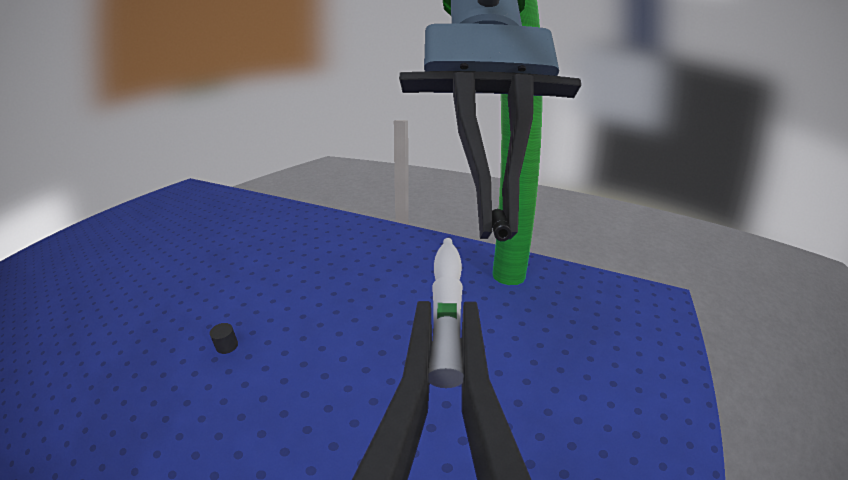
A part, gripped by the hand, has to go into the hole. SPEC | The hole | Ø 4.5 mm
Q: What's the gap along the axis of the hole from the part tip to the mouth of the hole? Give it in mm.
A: 6.4 mm
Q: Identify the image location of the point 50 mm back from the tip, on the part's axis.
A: (446, 324)
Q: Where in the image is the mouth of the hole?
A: (503, 233)
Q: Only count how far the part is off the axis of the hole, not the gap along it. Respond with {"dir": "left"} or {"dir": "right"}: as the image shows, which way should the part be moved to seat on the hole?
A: {"dir": "right"}
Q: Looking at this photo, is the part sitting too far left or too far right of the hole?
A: It's sitting too far left.
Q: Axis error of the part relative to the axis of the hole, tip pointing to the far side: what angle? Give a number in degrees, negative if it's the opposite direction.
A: -10
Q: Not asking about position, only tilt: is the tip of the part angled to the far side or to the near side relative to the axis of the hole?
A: near side
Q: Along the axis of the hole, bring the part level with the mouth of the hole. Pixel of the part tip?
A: (448, 235)
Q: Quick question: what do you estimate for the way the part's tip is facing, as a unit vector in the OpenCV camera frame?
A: [0.06, -0.57, 0.82]
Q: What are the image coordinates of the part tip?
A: (447, 241)
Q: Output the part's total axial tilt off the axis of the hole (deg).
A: 10°
